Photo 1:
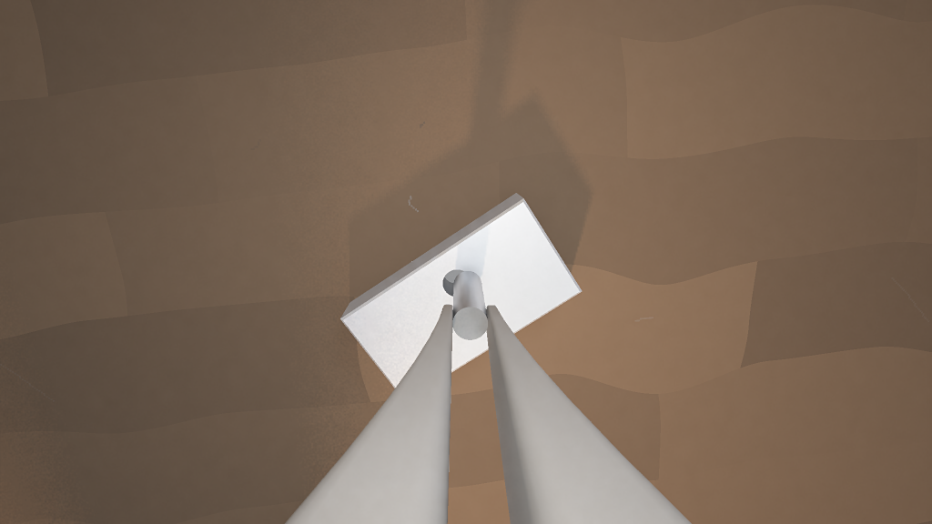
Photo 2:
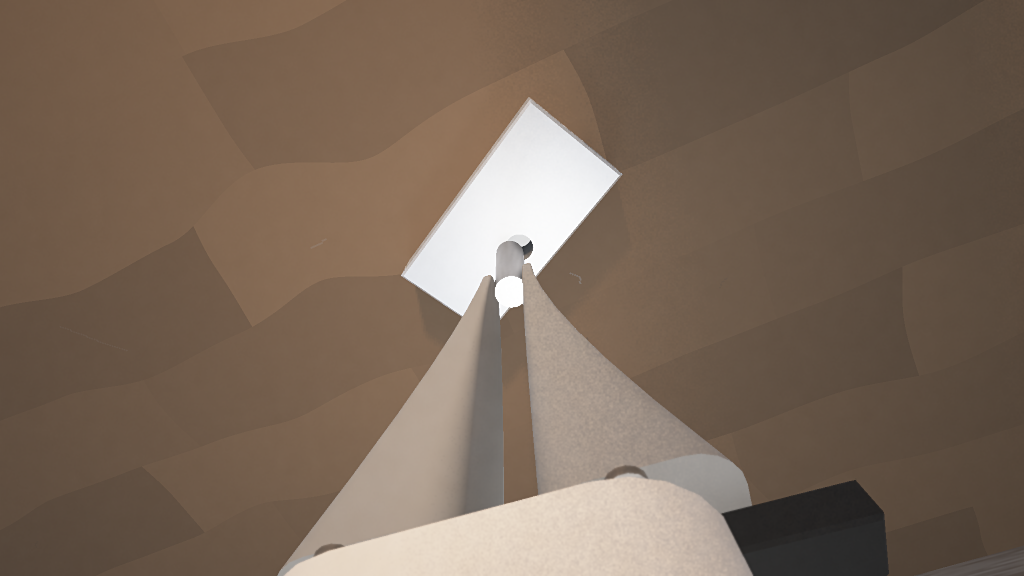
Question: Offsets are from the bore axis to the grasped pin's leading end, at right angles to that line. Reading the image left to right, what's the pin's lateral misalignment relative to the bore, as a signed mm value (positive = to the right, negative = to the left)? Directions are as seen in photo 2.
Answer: -4 mm
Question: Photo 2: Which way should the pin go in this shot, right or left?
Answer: It should go right.
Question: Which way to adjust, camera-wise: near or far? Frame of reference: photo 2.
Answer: Near.
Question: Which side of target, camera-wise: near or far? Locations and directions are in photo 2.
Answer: Far.
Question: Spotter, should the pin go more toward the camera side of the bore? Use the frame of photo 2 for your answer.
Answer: Yes
